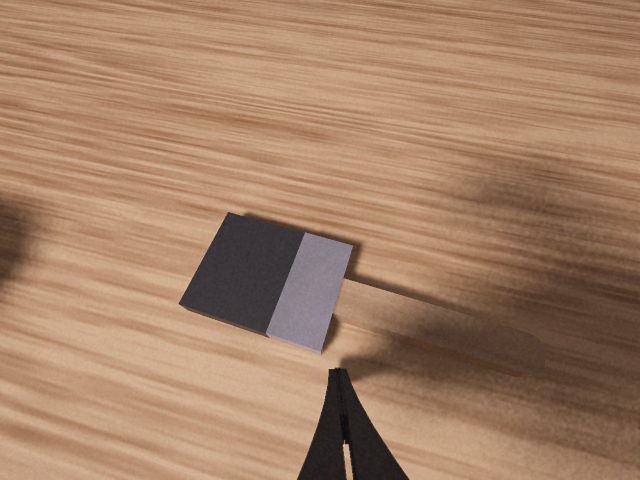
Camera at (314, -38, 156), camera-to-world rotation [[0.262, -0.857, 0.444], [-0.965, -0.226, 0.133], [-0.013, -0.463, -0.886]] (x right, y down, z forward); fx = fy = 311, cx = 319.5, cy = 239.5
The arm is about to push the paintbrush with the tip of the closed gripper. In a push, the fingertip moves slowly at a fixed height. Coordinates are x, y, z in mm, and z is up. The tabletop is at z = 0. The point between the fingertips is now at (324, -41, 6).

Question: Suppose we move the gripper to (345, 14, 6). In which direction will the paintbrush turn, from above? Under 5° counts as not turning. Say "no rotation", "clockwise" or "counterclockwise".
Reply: clockwise

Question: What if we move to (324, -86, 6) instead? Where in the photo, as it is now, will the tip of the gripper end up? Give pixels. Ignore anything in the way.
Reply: (441, 408)

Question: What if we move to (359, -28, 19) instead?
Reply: (327, 287)

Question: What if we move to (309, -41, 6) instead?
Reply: (328, 417)
